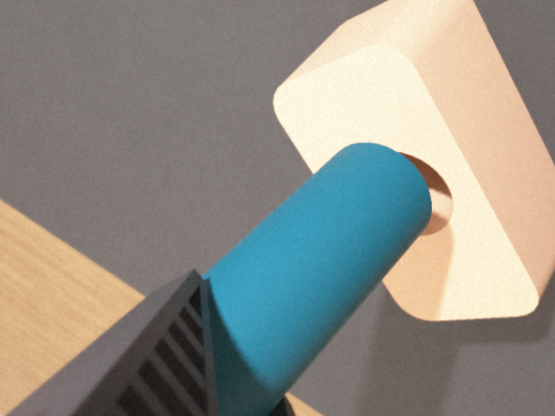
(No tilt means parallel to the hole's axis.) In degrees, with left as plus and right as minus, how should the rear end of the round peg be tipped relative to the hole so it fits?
-5°
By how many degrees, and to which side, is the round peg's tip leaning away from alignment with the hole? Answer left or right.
5 degrees, right
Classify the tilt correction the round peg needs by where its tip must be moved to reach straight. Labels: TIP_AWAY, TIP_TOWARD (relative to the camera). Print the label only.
TIP_TOWARD
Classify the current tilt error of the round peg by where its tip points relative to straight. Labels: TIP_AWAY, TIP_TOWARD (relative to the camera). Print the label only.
TIP_AWAY
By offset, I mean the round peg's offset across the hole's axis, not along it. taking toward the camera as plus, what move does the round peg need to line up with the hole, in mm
-18 mm
